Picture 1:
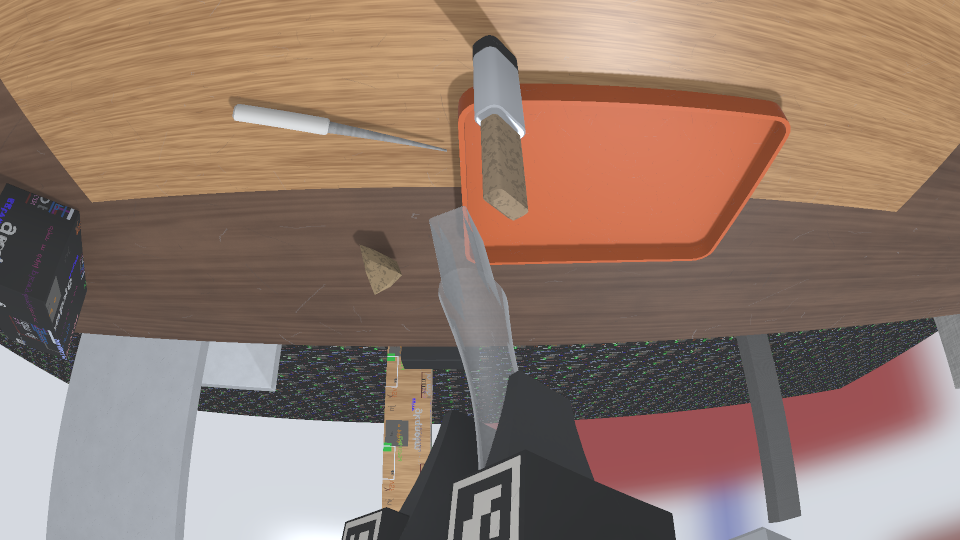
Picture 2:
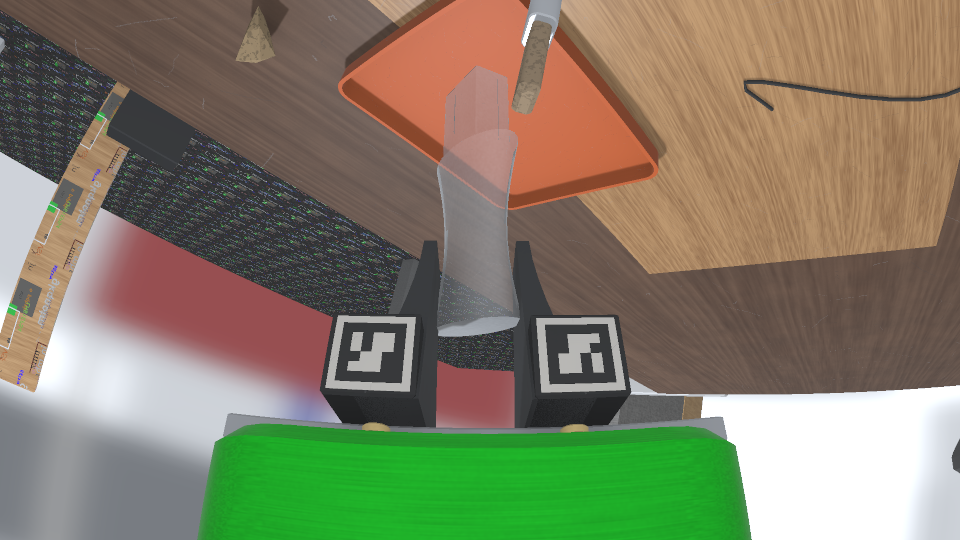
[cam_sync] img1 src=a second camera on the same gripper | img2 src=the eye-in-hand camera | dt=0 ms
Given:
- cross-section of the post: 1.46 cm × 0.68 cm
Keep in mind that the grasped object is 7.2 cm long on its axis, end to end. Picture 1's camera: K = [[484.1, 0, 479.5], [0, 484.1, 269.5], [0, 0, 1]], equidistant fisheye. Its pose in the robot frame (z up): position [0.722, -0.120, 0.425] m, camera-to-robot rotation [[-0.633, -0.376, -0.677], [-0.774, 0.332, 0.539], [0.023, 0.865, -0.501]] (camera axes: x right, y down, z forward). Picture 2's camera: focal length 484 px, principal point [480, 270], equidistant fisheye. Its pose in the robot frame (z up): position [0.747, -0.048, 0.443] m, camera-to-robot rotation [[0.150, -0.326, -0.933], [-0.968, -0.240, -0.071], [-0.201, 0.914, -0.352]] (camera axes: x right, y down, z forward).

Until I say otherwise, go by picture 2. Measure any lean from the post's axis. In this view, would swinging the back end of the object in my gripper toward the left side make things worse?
No
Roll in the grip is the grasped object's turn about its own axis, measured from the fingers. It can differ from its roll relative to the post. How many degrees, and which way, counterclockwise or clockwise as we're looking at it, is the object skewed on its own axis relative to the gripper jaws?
31 degrees clockwise
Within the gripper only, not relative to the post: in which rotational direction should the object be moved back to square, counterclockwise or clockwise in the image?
Counterclockwise
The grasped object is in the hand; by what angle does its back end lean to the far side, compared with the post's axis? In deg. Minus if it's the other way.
+3
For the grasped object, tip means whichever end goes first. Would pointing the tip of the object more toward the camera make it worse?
Yes
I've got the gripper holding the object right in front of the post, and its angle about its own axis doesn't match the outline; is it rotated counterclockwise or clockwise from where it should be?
It's rotated 23° clockwise from where it should be.
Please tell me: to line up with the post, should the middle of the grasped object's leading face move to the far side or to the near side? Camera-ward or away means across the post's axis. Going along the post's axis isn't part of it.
far side
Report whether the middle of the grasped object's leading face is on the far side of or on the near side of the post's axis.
near side
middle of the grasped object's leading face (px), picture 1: [457, 230]
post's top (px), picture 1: [506, 209]
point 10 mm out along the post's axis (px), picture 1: [508, 239]
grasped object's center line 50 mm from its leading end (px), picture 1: [497, 390]
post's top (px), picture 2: [524, 102]
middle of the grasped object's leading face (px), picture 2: [475, 87]
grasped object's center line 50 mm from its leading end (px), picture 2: [474, 243]
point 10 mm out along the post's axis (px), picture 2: [519, 126]
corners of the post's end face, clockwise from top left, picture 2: [523, 89], [534, 92], [525, 114], [515, 111]
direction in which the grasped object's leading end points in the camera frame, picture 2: [0.00, -0.96, 0.28]
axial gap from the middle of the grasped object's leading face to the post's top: 1.7 mm
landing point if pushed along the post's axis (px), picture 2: [477, 83]
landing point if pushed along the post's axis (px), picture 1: [457, 225]
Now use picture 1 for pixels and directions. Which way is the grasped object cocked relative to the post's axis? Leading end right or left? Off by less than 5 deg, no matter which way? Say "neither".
left
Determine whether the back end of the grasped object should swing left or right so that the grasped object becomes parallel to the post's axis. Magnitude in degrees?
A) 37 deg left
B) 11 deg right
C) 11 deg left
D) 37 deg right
C
